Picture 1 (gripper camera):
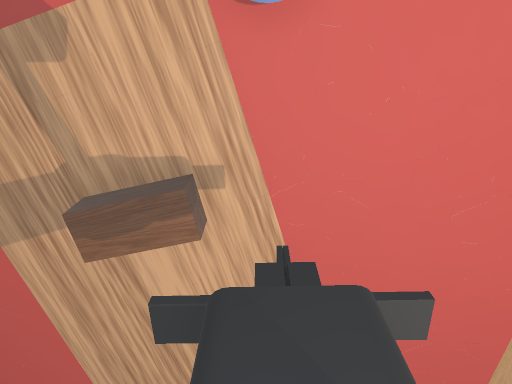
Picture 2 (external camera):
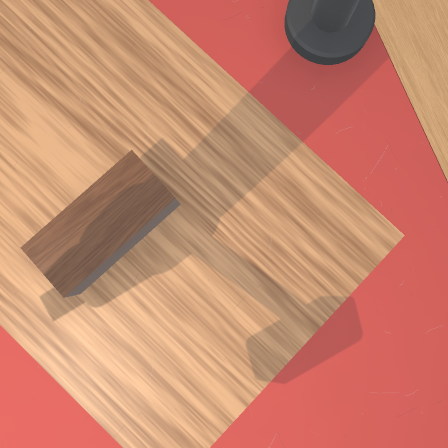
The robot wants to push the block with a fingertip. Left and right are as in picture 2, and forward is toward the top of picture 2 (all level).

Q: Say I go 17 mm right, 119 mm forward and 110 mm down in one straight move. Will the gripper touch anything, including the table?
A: No.
